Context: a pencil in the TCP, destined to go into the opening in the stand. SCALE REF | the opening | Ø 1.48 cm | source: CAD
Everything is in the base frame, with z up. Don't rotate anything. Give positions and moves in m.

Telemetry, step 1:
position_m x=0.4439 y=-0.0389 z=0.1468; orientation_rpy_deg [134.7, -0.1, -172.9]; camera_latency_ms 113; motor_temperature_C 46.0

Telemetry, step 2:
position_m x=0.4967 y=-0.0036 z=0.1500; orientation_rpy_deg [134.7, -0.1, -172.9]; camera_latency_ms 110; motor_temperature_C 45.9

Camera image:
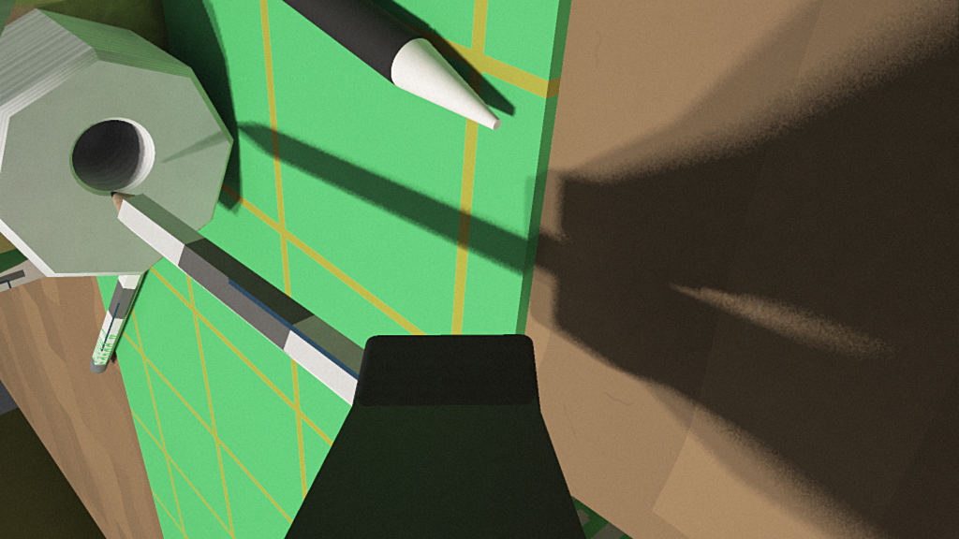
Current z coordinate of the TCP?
0.1500 m
